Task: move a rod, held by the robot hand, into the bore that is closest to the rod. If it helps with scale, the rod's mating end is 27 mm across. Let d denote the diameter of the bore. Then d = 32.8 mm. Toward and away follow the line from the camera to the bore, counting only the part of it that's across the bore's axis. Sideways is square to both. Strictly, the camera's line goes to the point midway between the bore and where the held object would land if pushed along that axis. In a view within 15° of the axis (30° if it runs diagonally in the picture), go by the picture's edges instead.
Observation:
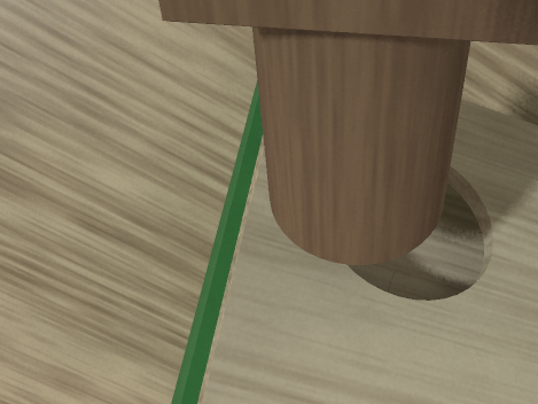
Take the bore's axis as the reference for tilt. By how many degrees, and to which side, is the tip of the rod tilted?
15.6° to the right
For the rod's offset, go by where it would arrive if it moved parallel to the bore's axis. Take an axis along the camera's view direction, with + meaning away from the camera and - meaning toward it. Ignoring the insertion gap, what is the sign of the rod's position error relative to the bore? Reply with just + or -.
-
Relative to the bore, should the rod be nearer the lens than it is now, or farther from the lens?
Farther
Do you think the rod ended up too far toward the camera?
Yes
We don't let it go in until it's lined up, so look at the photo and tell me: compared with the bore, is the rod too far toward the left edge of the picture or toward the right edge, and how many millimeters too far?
Toward the left edge, 9.0 mm
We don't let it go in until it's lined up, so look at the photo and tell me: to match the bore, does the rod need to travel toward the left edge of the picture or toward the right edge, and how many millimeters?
Toward the right edge, 9.0 mm
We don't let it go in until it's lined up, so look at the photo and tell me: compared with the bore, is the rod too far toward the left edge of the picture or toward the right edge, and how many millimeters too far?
Toward the left edge, 9.0 mm
